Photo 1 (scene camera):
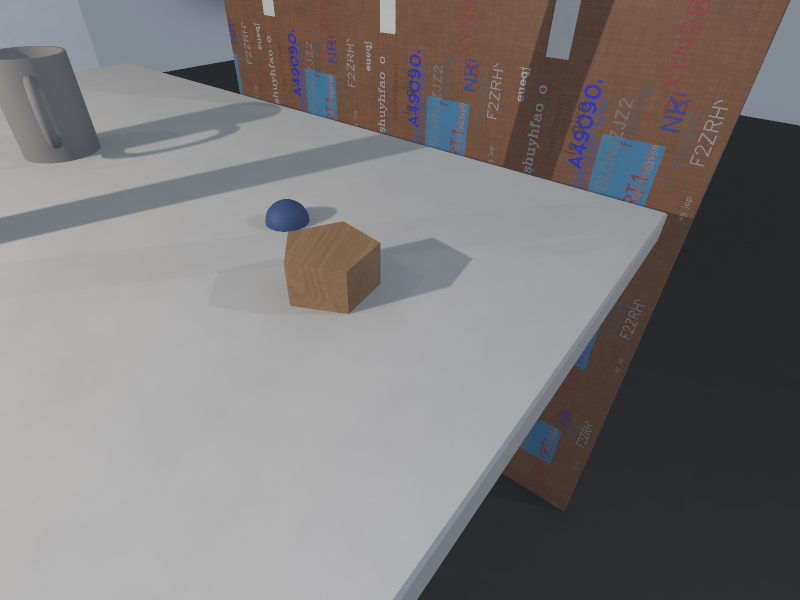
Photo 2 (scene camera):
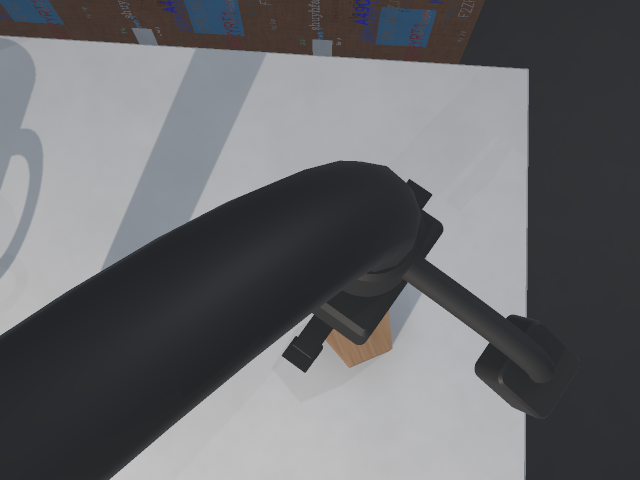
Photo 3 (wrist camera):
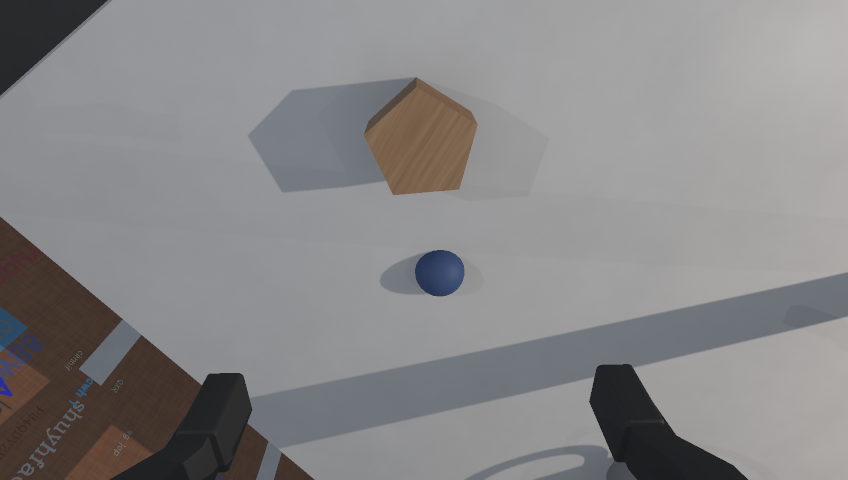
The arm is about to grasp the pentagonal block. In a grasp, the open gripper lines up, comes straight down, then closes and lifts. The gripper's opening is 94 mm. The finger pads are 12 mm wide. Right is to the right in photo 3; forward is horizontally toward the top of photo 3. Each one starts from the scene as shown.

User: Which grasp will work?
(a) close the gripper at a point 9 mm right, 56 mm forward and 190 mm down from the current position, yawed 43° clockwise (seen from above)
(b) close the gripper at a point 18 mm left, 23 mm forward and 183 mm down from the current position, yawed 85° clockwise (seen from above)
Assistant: (b)

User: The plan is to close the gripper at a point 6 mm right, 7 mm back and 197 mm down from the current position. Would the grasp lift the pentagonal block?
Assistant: Yes

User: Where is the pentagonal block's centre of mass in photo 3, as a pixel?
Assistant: (421, 139)

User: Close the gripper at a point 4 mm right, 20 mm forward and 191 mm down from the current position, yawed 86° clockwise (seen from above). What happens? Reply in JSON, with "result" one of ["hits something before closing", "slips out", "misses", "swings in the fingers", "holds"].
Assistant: {"result": "holds"}

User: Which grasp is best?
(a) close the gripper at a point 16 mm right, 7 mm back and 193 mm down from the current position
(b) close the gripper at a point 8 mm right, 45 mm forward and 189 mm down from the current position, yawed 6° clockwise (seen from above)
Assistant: (a)

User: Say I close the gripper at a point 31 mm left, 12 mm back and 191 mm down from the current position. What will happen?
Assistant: A finger hits the pentagonal block on the way in.

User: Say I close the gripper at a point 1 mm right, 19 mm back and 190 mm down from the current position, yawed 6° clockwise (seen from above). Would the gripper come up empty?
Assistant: Yes

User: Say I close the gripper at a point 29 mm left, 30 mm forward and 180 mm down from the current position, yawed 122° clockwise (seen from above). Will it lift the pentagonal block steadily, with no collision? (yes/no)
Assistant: no
